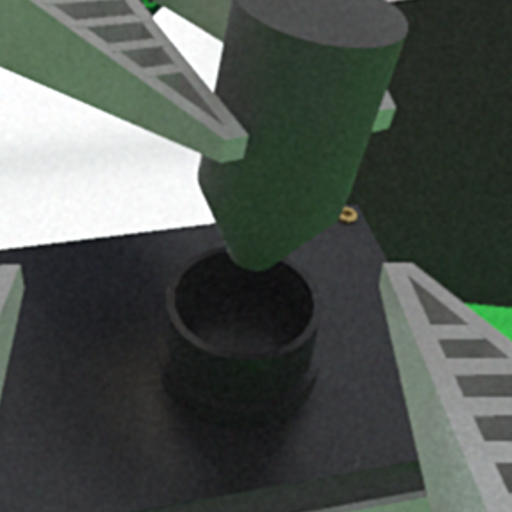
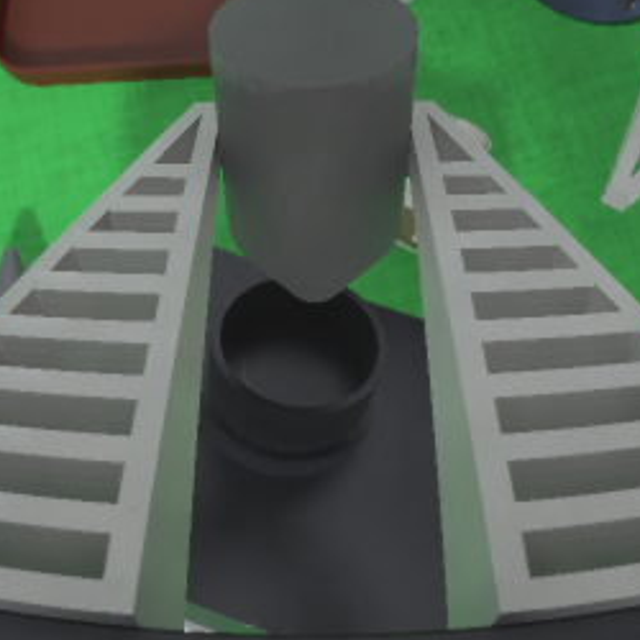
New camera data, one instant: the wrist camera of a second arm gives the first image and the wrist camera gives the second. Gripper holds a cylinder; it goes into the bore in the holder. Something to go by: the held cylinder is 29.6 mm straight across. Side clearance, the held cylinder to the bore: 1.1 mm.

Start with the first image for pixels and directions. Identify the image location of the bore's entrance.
[244, 298]

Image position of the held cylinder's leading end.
[252, 255]

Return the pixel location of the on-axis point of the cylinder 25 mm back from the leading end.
[279, 156]

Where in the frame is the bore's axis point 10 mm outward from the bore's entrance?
[247, 267]

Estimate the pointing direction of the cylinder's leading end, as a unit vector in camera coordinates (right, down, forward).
[-0.16, 0.75, 0.65]

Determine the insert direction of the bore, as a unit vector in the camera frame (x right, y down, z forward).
[-0.03, 0.71, 0.70]

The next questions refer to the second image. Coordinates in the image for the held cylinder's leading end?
[315, 281]

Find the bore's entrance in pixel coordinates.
[300, 338]

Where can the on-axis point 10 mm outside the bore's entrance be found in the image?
[307, 308]

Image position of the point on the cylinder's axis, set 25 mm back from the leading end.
[314, 183]

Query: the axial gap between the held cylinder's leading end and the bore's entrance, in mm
15.8 mm

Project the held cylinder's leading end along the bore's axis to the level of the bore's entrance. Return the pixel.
[303, 330]

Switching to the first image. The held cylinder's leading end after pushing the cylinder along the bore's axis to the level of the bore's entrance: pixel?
[246, 305]

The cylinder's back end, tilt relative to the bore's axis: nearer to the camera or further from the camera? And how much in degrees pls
Further, 4.8°

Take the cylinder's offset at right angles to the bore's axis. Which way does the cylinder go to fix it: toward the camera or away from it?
Away from the camera, 2.0 mm.

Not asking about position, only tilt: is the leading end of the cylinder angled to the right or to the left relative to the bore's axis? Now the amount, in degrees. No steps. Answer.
Left, 7.3°

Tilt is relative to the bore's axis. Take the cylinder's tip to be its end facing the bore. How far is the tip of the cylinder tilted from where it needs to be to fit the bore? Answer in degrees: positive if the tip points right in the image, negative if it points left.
-7.3°

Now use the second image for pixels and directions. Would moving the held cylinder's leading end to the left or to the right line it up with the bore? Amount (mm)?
Left, 0.2 mm
